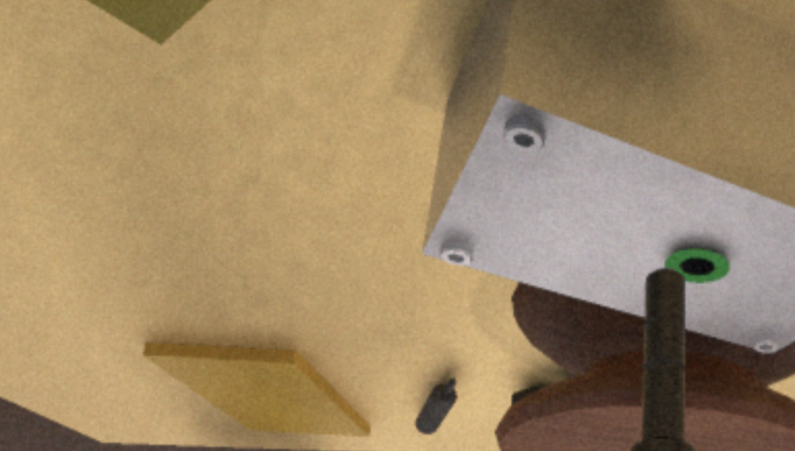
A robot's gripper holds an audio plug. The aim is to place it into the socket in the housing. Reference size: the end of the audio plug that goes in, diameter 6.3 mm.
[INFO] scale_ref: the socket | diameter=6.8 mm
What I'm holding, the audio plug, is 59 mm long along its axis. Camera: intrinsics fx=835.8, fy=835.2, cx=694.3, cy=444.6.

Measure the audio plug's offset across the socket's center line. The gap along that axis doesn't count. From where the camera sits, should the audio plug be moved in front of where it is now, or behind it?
behind
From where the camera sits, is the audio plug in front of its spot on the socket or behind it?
in front
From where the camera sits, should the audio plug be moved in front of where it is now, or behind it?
behind
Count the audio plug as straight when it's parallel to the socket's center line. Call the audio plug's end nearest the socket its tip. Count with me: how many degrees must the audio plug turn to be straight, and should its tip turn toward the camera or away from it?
5 degrees, toward the camera.
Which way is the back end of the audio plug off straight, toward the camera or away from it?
Toward the camera, by 5°.
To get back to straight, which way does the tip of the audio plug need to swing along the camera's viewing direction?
Toward the camera
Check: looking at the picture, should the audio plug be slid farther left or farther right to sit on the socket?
Farther right
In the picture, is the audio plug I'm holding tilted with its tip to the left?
Yes
